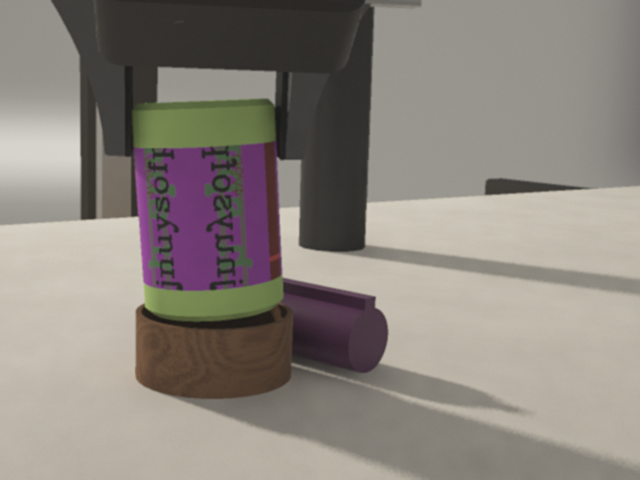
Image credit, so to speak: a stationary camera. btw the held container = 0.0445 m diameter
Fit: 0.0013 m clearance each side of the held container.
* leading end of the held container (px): [215, 305]
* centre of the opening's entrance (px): [215, 310]
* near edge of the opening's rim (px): [214, 328]
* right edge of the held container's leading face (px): [277, 301]
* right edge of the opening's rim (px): [287, 311]
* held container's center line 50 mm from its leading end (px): [205, 150]
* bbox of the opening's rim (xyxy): [141, 294, 287, 328]
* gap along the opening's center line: 2 mm
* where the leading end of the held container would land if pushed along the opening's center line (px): [215, 310]
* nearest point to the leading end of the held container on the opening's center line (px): [215, 305]
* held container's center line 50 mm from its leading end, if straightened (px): [217, 150]

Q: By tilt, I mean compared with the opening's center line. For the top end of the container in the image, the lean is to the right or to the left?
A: left

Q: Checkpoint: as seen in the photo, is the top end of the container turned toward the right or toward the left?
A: left
